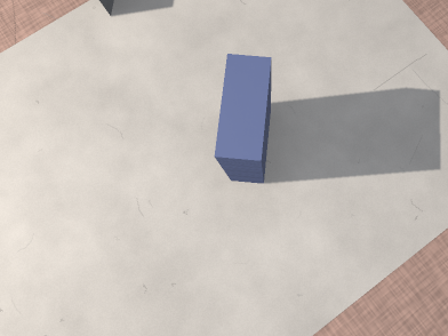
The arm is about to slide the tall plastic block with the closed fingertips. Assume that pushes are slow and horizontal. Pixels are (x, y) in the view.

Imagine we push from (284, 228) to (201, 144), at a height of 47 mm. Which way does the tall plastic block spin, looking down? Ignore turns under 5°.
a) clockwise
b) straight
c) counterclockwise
a
